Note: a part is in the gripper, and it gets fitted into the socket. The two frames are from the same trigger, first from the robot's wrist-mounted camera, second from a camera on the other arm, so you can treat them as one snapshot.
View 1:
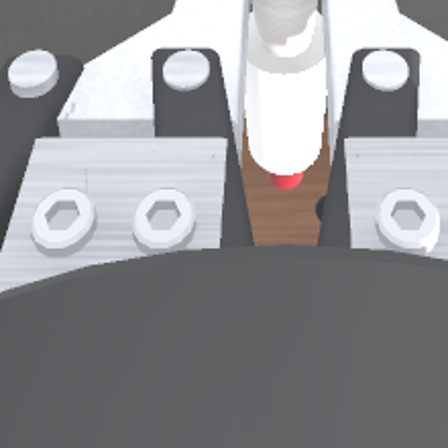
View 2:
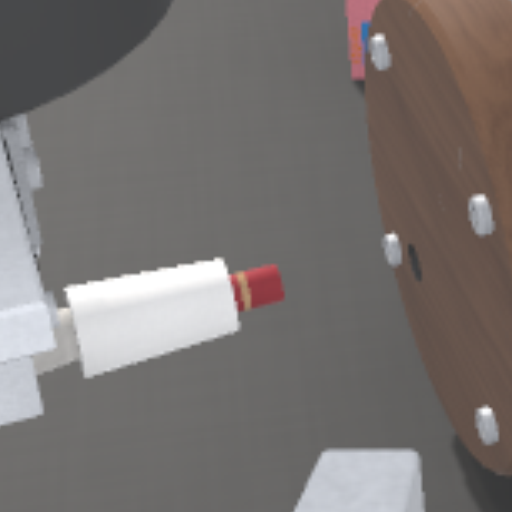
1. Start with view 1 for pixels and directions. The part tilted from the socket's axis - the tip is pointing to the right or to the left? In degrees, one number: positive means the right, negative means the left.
0
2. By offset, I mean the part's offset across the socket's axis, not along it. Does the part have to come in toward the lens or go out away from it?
out
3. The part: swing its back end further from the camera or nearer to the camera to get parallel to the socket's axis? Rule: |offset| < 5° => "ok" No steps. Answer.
ok
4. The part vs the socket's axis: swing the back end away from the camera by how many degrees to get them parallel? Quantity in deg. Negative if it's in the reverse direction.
0
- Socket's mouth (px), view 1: (332, 208)
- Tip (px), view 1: (284, 173)
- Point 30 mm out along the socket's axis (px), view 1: (339, 89)
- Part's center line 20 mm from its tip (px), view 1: (284, 81)
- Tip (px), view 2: (279, 282)
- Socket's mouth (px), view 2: (414, 263)
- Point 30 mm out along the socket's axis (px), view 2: (223, 310)
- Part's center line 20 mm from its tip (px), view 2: (138, 317)
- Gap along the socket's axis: 23 mm
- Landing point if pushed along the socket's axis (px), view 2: (430, 245)
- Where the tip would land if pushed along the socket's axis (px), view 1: (283, 263)
